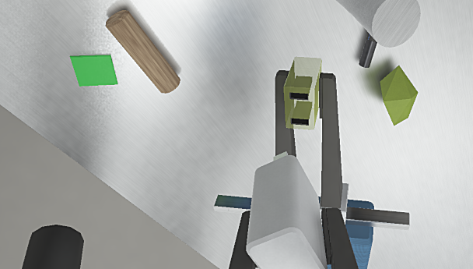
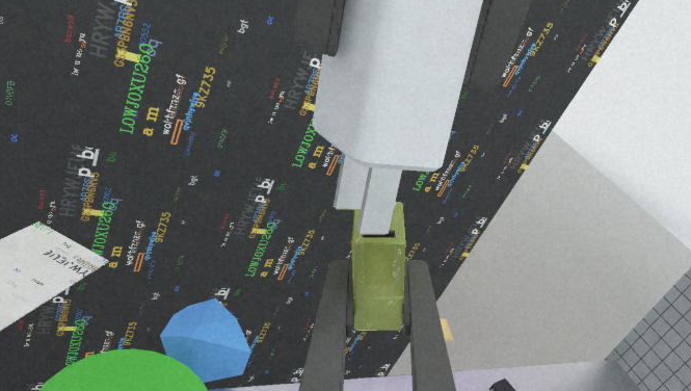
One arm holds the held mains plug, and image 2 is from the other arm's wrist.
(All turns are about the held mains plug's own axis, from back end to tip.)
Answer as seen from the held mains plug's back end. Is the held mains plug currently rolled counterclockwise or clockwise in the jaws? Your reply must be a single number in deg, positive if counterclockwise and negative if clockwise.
25

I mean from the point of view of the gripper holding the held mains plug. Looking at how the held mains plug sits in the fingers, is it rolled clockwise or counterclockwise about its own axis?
Counterclockwise

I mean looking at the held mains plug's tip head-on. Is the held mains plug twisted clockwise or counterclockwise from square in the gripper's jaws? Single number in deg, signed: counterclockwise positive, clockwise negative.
-25

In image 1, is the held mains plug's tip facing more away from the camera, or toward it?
Away
